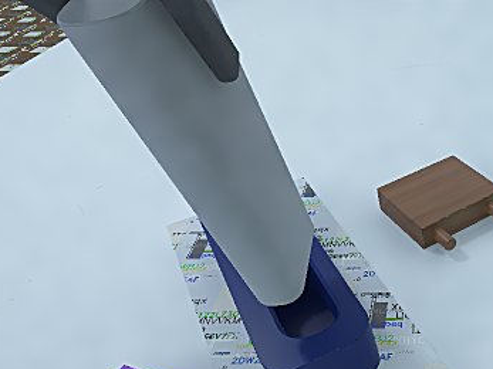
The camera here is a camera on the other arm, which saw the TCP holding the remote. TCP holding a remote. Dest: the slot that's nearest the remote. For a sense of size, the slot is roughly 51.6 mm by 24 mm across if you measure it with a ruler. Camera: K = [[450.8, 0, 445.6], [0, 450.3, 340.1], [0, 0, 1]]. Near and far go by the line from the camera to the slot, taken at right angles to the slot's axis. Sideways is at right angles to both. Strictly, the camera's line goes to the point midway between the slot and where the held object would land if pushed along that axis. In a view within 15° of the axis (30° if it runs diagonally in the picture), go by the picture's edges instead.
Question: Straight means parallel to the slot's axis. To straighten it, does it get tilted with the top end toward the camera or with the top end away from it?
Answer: Top away

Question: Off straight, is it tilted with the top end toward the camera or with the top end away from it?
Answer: Top toward

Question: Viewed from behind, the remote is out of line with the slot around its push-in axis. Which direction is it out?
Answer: Clockwise

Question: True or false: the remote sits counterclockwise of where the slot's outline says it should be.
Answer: False.

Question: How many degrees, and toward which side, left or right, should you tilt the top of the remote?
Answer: 5 degrees, right

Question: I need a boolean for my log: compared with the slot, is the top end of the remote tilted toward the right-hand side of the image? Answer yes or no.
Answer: no

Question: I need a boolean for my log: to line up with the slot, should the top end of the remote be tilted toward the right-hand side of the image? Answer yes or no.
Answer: yes

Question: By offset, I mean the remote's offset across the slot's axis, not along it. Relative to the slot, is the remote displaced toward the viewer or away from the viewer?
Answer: Toward the viewer

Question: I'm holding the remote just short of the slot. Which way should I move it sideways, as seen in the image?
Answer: Left.

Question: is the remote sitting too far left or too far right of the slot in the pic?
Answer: too far right

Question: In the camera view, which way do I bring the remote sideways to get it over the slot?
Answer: To the left
